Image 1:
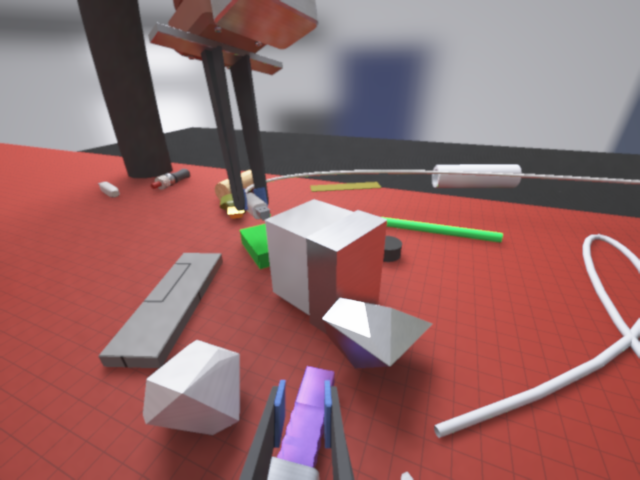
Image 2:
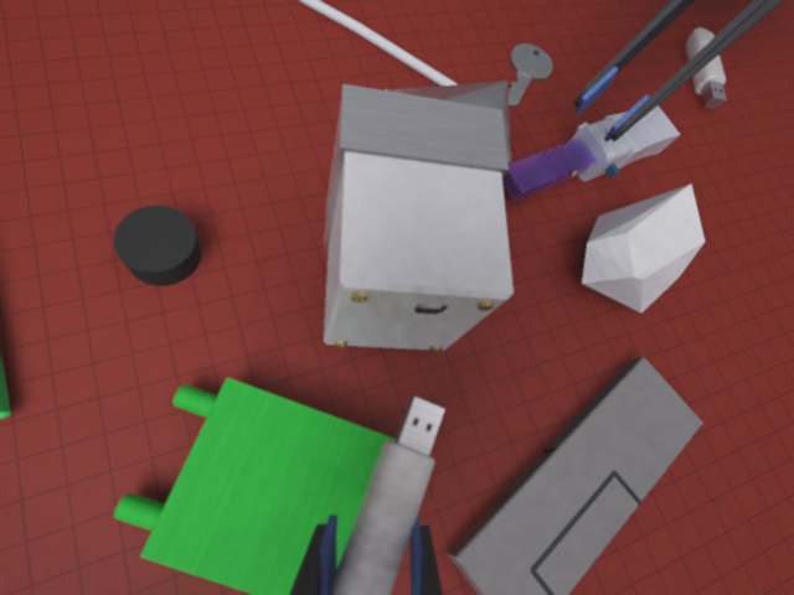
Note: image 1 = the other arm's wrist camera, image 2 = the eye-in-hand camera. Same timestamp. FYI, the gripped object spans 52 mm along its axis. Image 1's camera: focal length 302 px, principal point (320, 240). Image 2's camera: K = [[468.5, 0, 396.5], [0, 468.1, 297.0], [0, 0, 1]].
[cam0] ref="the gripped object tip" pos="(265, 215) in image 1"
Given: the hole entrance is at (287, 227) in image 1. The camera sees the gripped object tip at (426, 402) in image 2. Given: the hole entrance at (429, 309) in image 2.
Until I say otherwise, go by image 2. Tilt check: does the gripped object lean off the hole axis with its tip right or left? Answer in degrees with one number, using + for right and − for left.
21

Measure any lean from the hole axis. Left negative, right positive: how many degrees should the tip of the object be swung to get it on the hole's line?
-21°

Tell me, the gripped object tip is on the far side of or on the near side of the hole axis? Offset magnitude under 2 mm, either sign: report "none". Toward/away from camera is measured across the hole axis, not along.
none

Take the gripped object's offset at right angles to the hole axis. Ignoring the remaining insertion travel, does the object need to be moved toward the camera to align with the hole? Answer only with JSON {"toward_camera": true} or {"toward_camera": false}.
{"toward_camera": false}

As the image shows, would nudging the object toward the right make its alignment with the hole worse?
No
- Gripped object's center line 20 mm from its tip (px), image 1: (257, 208)
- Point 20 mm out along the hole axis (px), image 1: (268, 219)
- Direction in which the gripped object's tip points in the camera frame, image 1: [0.46, 0.34, -0.82]
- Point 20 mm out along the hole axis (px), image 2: (432, 382)
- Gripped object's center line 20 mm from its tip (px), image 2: (398, 482)
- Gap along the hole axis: 2.51 cm
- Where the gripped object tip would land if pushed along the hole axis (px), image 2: (423, 308)
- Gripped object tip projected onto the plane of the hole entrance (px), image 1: (289, 225)

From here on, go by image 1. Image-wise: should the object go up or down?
Down

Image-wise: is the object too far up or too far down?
Too far up
